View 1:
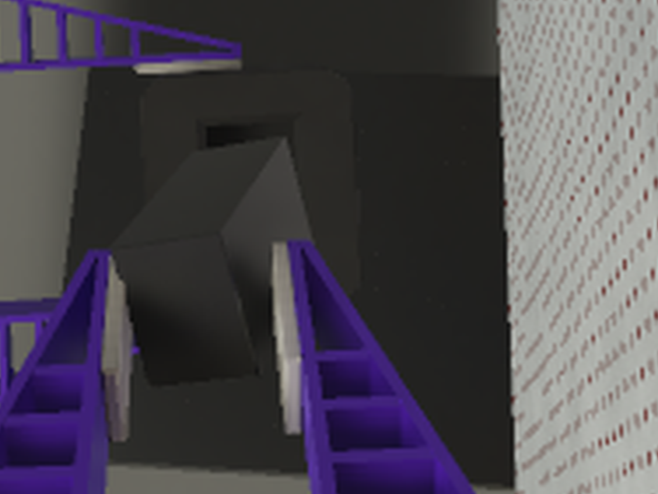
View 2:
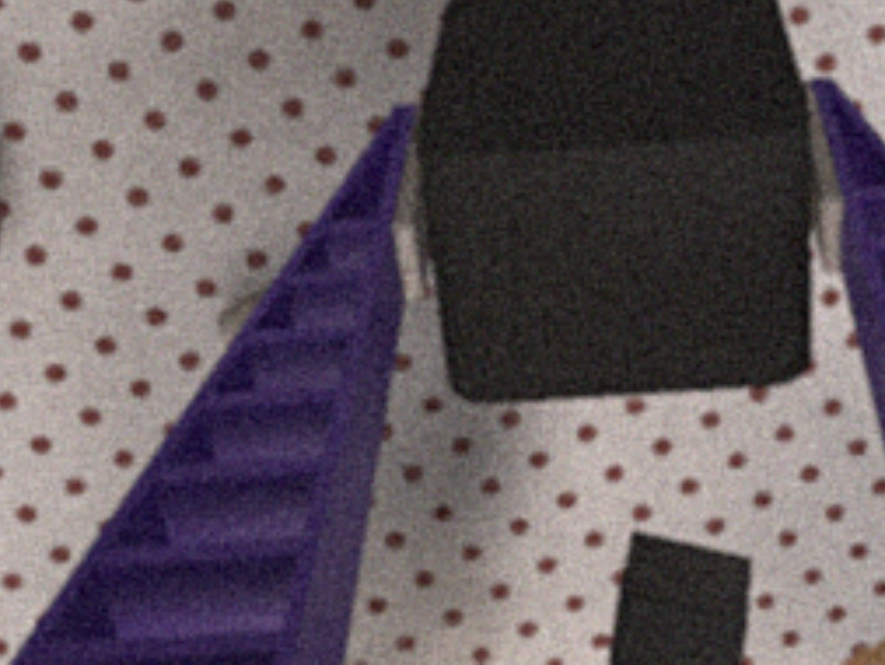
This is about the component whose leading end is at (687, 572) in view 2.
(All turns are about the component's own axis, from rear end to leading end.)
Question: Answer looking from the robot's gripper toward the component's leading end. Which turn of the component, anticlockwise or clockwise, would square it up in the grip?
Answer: clockwise

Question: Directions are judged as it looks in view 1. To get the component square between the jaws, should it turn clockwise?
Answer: yes
